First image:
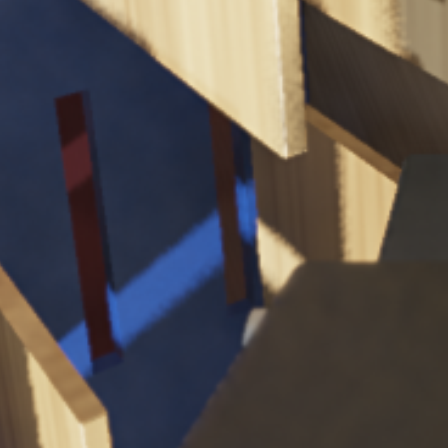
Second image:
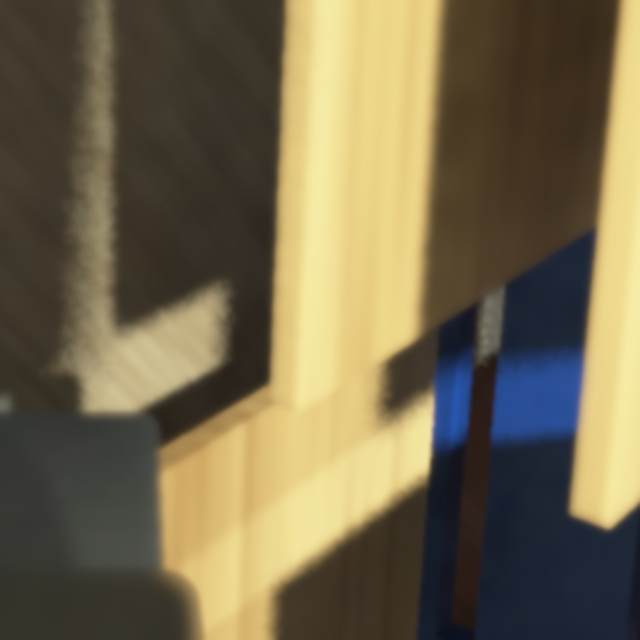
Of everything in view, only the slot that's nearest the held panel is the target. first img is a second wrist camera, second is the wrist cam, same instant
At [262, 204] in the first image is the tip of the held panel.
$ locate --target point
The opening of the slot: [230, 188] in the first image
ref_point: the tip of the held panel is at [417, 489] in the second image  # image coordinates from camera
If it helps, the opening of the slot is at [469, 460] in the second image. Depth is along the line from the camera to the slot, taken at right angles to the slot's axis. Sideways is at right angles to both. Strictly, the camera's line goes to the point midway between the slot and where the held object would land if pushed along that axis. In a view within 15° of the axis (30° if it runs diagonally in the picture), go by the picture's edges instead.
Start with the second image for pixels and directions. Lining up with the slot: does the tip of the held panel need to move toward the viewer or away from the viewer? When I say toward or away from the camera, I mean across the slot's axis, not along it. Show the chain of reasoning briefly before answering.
The second image: tip at [417, 489], slot at [469, 460]
The first image: tip at [262, 204], slot at [230, 188]
Let g be the gap along the axis, d the offset away from the second image's camera, and s the offset downward in the second image
s ≈ -0.6 mm
In the second image it looks 5.2 mm out along the axis: 0.63 g + 0.77 d = 5.2
In the first image it looks -1.1 mm across the axis (down is positive): -0.97 d + 0.24 s = -1.1
Solving: g = 7.0 mm, d = 1.0 mm
Answer: toward
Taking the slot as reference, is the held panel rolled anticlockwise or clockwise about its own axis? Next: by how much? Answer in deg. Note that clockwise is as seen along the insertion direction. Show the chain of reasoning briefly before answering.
Across its tip, its midline runs from [407, 485] to [427, 493]
Matched to the slot, that would run from [407, 485] to [427, 493]
So it's rolled about 0°
Answer: 0 degrees
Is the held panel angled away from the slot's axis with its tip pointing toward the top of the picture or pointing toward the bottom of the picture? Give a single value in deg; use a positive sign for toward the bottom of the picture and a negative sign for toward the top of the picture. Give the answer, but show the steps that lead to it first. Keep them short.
Tip at [417, 489]
20 mm back along its center line: [287, 586]
If it were straight, that would be at [287, 586]
The difference has a component of 0.0 px toward the top of the picture
At about 12.71 px/mm, that's 0.0 / 12.71 = 0.0 mm
Its rear end leans asin(0.0 / 20) = 0° that way
Answer: 0
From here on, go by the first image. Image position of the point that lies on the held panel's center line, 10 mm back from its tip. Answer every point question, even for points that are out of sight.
[300, 236]
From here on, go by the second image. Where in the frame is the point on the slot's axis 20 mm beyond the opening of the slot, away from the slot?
[347, 551]
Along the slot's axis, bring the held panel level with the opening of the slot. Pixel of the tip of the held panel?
[458, 459]
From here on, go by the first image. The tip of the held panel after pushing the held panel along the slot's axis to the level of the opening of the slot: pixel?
[238, 183]
